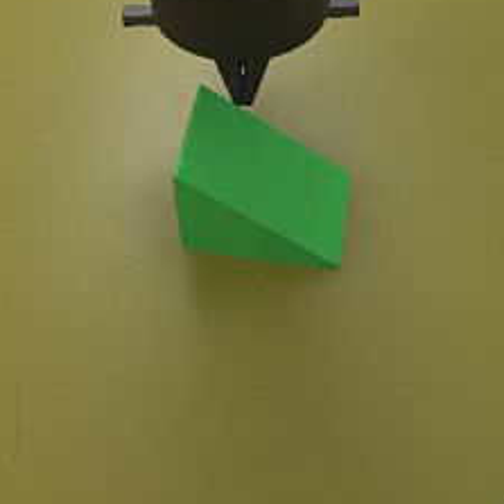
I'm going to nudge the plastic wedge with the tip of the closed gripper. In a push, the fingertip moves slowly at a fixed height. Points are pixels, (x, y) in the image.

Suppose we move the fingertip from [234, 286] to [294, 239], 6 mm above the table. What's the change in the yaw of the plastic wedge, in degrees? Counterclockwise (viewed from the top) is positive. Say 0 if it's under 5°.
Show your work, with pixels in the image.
In the image, it goes mostly right.
The center of mass is at [245, 185]. Projected to the push's height, it's at [245, 200].
The push's line passes below the center of mass.
Pushing right, below the center of mass, turns it counterclockwise.
Answer: 21
